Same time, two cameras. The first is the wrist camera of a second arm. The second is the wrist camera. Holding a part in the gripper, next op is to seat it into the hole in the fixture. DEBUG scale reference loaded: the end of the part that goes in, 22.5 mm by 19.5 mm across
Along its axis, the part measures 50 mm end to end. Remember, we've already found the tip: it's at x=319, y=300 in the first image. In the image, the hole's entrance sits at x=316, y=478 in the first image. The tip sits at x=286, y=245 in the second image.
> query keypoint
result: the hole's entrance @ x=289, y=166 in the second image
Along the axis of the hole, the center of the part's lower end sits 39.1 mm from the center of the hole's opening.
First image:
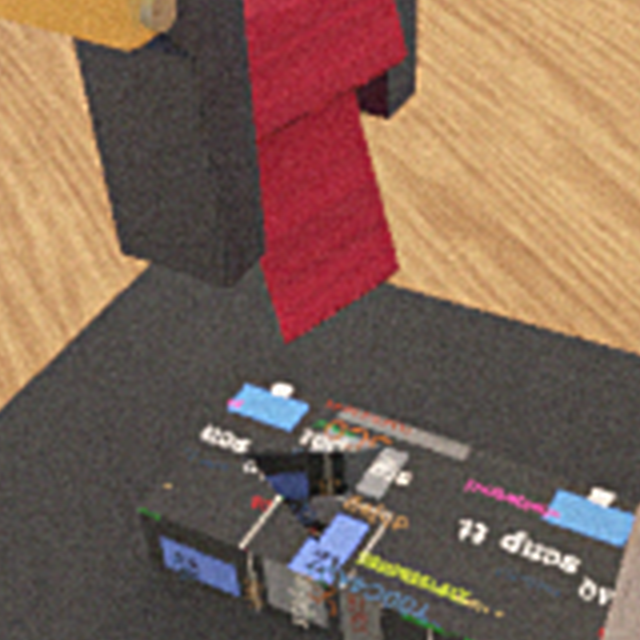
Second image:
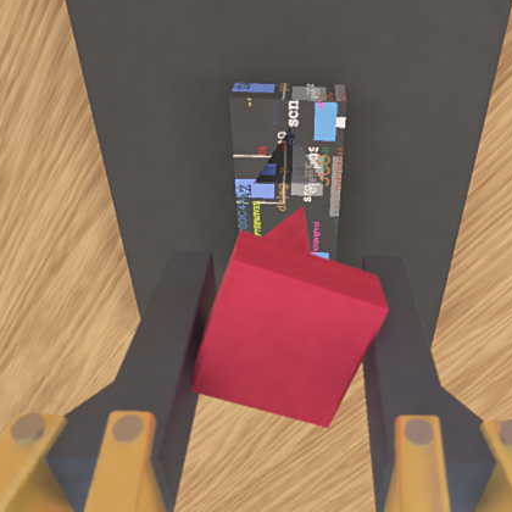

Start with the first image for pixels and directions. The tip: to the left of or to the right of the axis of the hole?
Right

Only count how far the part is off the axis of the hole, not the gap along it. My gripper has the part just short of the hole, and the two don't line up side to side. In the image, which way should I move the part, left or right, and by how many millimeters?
Left, 3.4 mm

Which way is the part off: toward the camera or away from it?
Toward the camera, 1.2 mm.

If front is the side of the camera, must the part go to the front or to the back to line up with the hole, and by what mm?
To the back, 1.2 mm.

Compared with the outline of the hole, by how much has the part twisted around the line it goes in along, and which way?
Clockwise, 20.1°.

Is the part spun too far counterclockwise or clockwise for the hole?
Clockwise

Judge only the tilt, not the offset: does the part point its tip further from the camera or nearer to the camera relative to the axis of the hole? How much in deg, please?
Nearer, 9.4°

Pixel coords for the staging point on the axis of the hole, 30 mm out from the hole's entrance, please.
x=301, y=343

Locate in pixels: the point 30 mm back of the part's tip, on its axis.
x=265, y=119

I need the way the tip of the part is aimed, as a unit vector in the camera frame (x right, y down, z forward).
[0.26, 0.84, 0.48]

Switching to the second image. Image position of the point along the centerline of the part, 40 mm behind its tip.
x=285, y=325

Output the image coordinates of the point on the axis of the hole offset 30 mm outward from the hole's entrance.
x=284, y=216

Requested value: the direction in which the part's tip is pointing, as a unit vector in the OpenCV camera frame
[-0.06, -0.37, 0.93]

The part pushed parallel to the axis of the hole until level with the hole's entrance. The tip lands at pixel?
x=291, y=175

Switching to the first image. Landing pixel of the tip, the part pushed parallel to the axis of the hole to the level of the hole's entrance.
x=336, y=482
